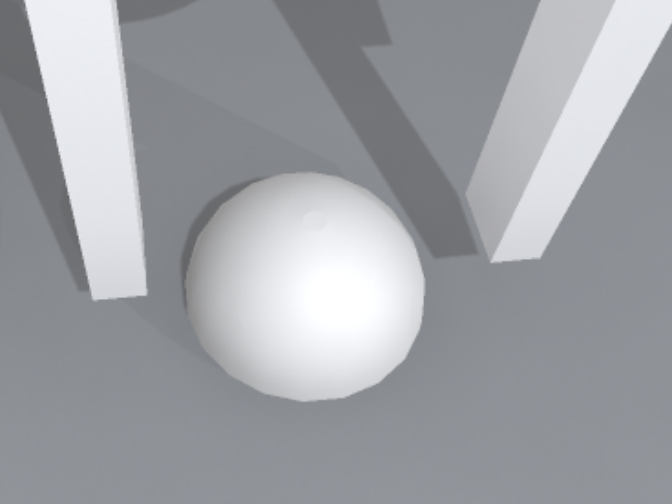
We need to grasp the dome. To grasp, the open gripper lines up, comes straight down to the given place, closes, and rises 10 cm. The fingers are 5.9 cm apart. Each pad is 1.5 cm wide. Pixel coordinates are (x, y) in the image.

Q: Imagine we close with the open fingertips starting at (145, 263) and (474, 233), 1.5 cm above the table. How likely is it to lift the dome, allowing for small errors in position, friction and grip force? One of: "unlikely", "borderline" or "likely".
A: unlikely
